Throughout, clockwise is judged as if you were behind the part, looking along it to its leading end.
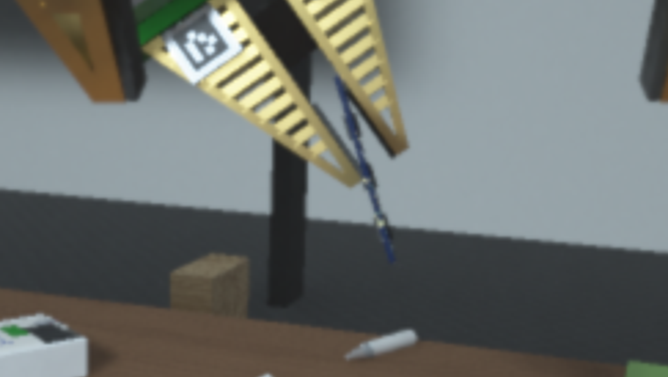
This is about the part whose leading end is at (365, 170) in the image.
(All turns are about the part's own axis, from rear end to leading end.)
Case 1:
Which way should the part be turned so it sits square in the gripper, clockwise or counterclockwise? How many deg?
clockwise, 18°
